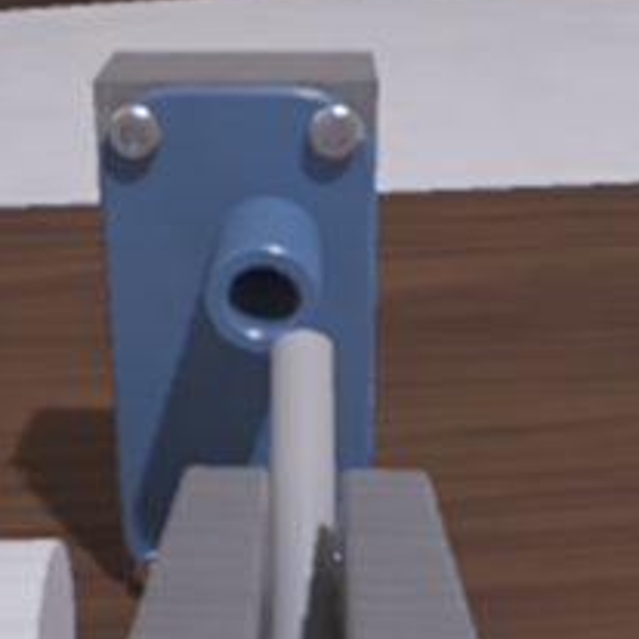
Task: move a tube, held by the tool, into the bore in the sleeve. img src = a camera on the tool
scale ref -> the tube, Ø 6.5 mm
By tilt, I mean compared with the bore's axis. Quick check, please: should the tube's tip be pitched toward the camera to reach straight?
No
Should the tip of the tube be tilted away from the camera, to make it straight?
Yes
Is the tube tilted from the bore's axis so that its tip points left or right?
Left
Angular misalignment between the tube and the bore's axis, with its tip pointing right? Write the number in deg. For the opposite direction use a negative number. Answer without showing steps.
-2.6
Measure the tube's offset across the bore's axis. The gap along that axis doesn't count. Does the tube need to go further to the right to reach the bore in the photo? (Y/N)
N
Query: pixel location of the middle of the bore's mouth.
(262, 301)
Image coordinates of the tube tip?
(302, 347)
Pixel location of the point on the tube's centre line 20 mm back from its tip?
(302, 513)
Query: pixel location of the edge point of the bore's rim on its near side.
(264, 268)
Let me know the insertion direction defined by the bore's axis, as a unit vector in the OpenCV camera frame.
[0.02, -0.37, 0.93]
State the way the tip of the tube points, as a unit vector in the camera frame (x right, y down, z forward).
[0.00, -0.79, 0.61]
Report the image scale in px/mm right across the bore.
8.3
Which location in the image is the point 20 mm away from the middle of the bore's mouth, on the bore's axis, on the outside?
(254, 376)
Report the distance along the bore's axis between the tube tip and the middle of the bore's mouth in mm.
12.4 mm
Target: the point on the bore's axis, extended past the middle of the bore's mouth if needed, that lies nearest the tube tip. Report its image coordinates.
(257, 345)
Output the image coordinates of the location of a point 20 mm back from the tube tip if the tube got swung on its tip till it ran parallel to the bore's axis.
(299, 437)
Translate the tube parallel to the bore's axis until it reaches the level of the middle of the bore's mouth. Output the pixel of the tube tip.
(303, 303)
